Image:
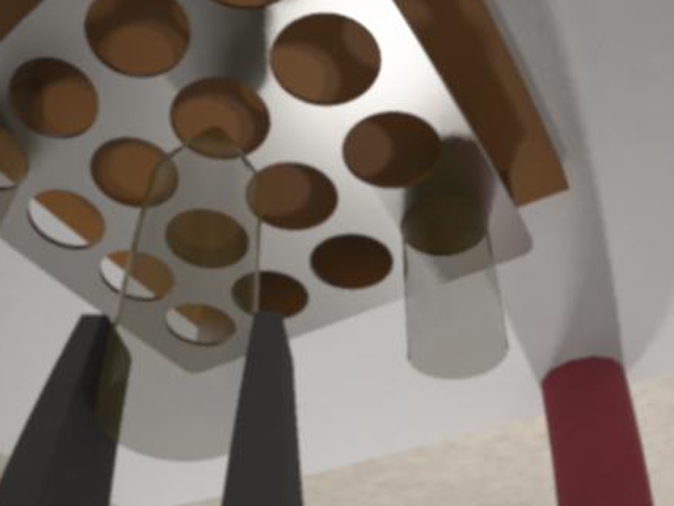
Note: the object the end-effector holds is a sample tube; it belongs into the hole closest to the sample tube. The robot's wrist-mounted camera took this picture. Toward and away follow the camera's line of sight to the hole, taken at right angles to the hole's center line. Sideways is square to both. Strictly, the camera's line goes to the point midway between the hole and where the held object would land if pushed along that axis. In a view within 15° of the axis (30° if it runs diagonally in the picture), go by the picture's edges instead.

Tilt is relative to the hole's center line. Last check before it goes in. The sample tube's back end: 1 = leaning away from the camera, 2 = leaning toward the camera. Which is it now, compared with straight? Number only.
2
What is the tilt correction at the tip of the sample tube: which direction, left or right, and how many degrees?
Right, 3°
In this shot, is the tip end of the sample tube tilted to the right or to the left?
It's tilted to the left.
